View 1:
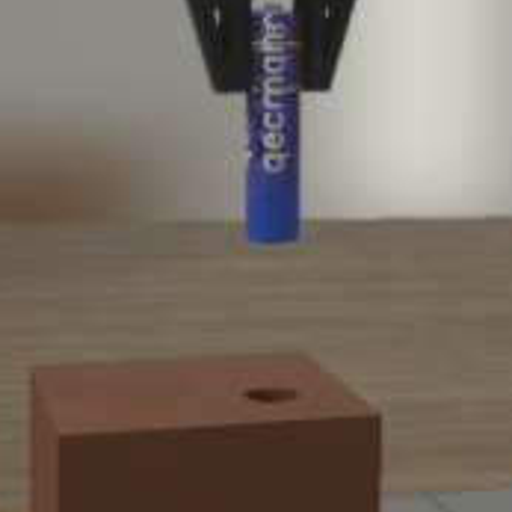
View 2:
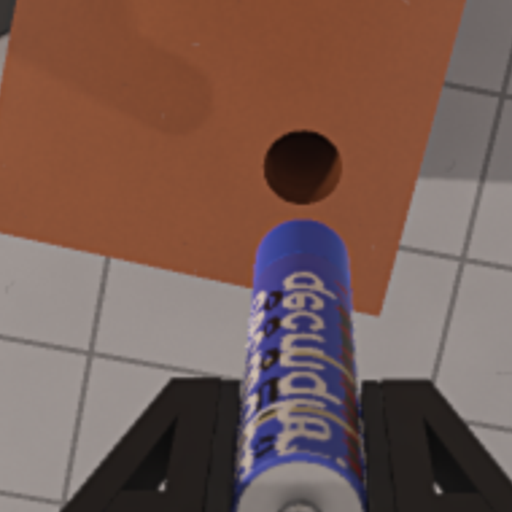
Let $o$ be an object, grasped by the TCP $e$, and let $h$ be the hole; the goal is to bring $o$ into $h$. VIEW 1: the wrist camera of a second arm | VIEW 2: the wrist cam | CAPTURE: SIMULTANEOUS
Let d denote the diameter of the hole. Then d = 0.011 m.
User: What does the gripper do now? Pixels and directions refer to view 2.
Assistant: It's lined up and straight, so guide it straight in.
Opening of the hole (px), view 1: x=272, y=395
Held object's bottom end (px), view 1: x=272, y=240
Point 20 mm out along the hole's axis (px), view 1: x=272, y=292
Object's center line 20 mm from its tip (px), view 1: x=272, y=136
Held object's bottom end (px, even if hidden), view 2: x=302, y=261
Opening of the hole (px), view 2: x=302, y=167
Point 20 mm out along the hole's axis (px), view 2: x=302, y=226
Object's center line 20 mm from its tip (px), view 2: x=301, y=353
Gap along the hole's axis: 30.0 mm
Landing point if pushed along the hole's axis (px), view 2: x=303, y=166
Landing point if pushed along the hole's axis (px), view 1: x=272, y=394
